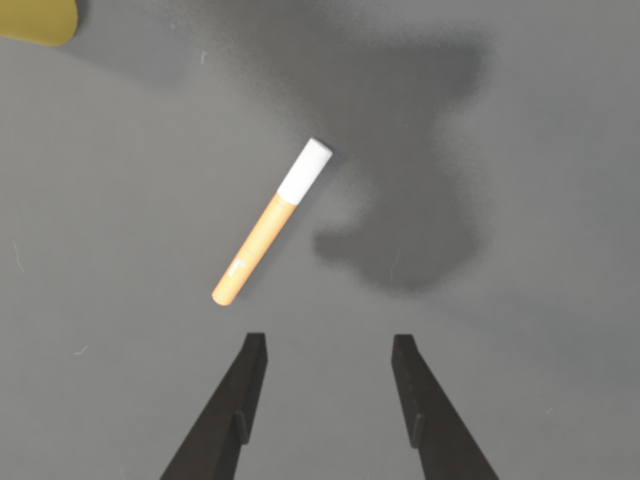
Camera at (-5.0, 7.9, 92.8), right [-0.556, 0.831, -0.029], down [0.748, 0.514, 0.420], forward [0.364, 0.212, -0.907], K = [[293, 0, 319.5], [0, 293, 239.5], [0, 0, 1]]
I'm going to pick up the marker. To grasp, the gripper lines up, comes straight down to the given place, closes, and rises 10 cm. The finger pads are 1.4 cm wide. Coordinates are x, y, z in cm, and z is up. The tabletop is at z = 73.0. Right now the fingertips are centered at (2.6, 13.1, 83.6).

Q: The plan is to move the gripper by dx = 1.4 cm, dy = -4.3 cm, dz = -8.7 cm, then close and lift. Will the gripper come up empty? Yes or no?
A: Yes

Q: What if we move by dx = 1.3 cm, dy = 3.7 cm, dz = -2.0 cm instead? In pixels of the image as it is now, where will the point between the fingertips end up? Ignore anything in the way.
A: (374, 365)

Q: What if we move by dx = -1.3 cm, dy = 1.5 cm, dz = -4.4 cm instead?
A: (365, 283)

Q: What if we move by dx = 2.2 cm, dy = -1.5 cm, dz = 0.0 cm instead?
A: (272, 364)

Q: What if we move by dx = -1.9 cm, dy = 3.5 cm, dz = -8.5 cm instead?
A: (387, 259)
